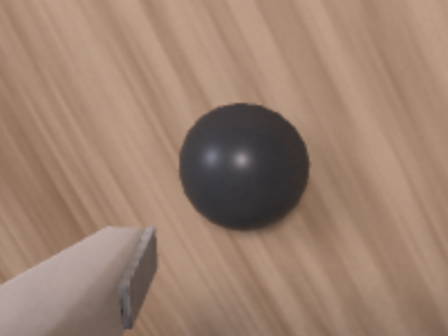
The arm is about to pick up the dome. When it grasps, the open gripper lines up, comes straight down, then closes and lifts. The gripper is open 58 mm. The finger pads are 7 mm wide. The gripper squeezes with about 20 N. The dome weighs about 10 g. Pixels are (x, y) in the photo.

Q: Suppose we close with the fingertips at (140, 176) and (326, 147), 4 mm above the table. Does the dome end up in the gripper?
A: Yes
